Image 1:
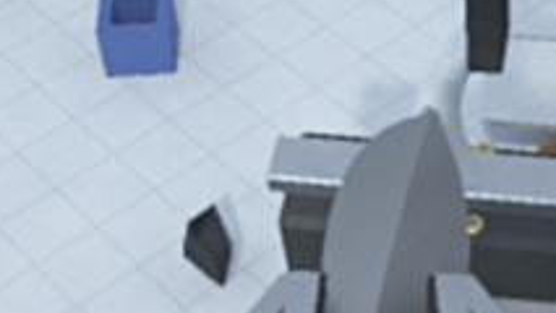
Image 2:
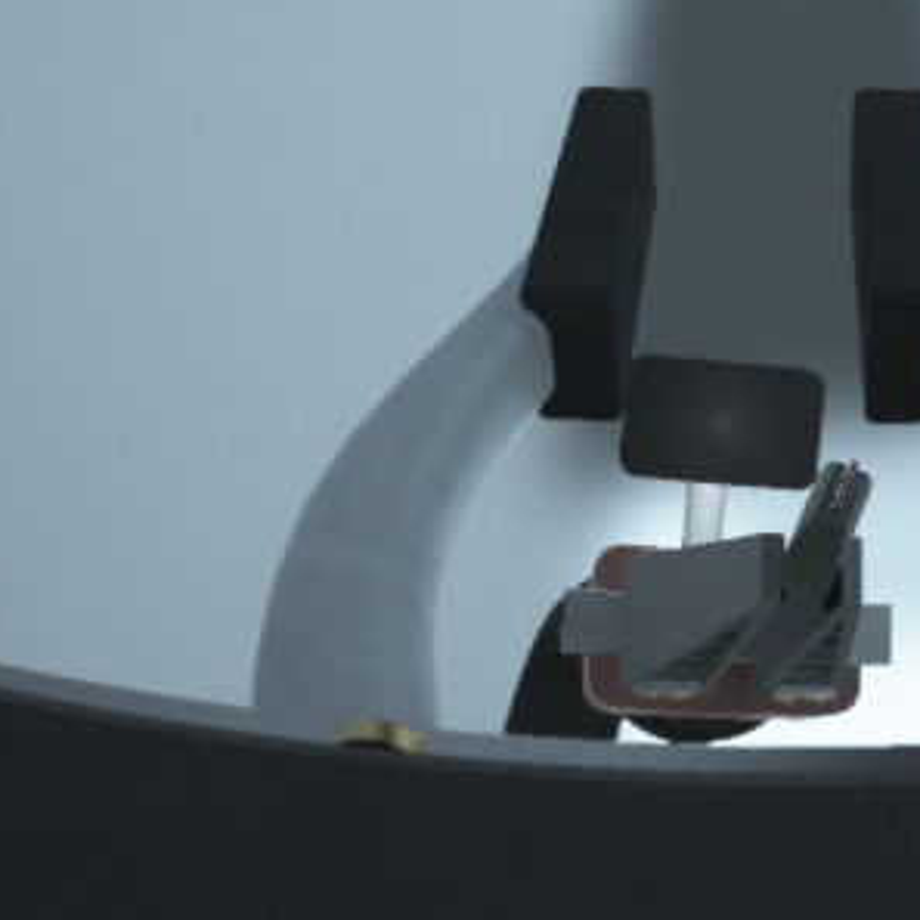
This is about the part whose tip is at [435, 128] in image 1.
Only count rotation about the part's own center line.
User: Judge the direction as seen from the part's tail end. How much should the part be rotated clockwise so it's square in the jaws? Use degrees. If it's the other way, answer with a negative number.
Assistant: 21.4

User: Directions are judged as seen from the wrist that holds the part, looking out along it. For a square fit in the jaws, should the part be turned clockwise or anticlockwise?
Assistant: clockwise

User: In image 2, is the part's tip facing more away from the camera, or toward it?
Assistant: toward
